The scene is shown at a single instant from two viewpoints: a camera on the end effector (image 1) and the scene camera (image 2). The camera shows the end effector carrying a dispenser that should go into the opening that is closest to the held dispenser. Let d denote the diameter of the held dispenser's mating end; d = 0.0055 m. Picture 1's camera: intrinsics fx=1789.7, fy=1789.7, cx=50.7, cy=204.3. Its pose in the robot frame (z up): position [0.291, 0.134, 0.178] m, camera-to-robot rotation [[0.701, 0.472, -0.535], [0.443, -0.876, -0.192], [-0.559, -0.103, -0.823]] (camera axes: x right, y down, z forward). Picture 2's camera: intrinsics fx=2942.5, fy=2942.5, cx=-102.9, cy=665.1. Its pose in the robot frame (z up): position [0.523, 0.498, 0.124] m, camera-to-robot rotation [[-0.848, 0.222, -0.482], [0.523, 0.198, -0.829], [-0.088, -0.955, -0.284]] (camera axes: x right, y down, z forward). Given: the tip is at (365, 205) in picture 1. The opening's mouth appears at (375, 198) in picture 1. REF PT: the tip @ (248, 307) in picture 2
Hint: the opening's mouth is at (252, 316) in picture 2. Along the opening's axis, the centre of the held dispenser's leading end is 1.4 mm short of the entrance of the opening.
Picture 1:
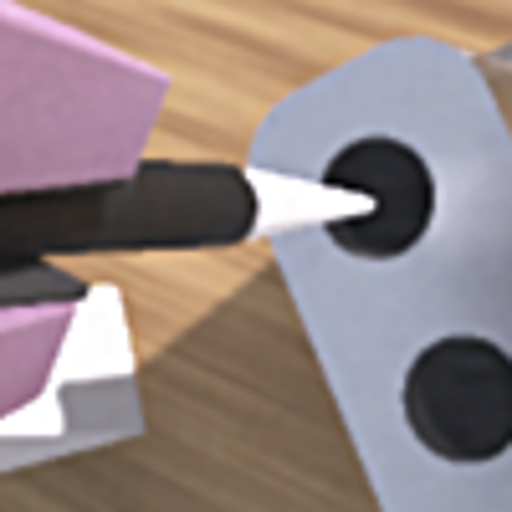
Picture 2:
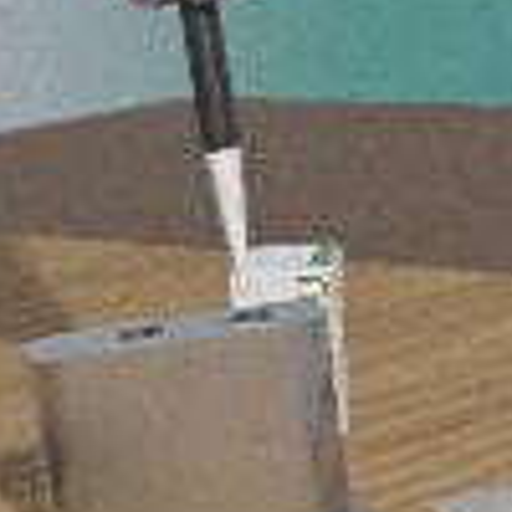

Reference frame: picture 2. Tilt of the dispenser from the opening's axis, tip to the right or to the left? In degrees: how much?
2° right
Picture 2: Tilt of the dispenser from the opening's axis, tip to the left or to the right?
right
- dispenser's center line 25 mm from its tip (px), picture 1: (233, 205)
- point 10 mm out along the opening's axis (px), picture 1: (328, 193)
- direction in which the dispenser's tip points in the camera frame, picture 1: [0.53, 0.00, 0.85]
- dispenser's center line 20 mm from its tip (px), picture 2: (228, 186)
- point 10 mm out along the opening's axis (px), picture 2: (244, 256)
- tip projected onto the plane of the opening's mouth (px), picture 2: (249, 316)
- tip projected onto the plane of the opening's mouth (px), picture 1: (372, 205)
